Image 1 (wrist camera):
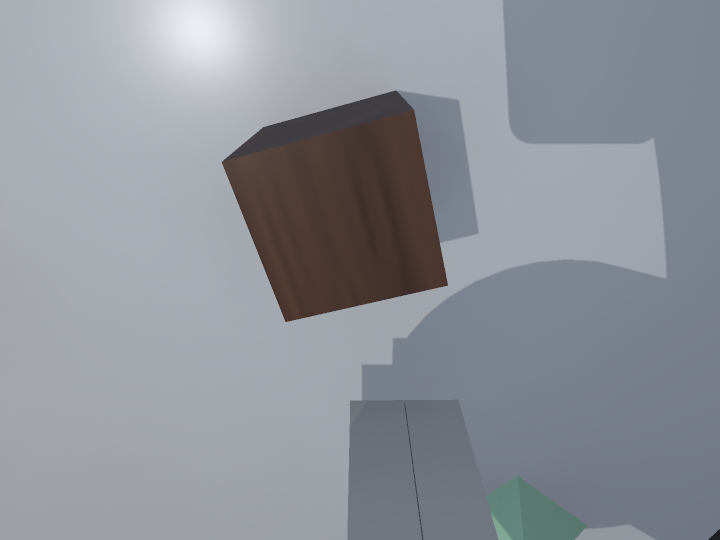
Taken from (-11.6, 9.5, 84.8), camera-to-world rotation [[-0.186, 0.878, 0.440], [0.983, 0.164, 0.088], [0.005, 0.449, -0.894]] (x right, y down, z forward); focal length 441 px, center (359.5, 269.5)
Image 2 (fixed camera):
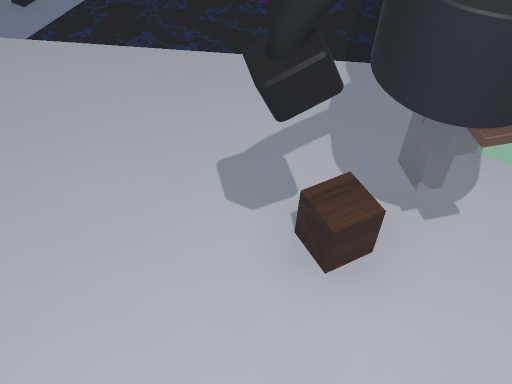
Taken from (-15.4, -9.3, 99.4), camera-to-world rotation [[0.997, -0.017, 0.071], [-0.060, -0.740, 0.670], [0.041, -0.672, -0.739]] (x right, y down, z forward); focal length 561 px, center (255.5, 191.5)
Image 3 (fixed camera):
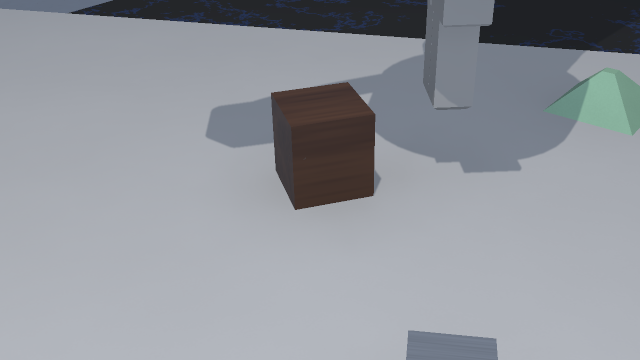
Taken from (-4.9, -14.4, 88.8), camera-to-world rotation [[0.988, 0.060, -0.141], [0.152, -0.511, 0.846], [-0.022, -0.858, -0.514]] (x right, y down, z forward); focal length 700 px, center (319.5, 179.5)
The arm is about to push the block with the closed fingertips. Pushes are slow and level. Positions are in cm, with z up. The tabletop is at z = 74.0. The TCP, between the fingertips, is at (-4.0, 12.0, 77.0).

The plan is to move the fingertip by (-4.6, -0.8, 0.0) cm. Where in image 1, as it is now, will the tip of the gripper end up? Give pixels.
(419, 236)

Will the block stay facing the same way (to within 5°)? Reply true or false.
false

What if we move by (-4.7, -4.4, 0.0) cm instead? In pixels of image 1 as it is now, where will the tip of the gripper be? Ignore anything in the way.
(226, 198)

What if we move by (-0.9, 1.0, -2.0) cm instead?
(439, 344)

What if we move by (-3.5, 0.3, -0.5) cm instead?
(451, 284)
